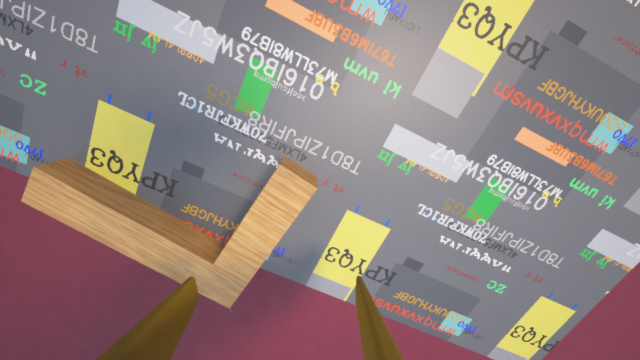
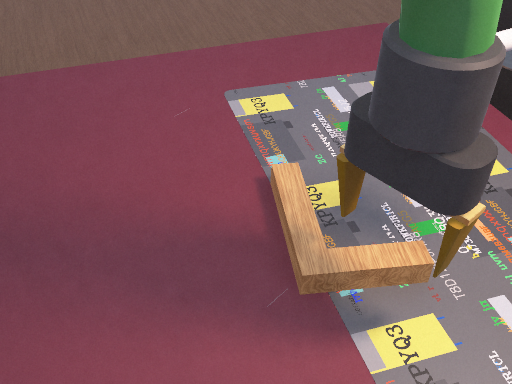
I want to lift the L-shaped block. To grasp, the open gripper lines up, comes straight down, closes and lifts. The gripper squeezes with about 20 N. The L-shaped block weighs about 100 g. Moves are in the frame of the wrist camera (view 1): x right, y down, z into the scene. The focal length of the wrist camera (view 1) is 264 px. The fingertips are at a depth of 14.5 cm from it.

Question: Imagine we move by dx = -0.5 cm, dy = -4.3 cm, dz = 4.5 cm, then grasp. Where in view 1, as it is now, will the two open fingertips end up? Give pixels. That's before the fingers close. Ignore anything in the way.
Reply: (218, 203) and (340, 202)

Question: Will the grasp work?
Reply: Yes

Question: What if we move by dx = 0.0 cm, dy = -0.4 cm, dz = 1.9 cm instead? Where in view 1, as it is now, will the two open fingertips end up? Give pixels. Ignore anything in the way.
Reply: (211, 269) and (351, 268)

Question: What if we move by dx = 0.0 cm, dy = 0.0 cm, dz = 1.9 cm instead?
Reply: (211, 276) and (351, 275)

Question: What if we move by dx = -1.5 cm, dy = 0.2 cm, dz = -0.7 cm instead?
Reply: (161, 297) and (328, 296)

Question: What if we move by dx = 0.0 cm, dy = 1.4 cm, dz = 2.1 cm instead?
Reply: (212, 297) and (351, 296)

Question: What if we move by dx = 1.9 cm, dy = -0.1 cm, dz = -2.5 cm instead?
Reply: (214, 308) and (405, 307)

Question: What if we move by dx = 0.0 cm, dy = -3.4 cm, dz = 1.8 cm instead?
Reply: (211, 222) and (351, 221)

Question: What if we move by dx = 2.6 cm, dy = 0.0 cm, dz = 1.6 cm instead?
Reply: (251, 277) and (394, 276)

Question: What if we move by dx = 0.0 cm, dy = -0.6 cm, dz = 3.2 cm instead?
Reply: (219, 260) and (349, 259)
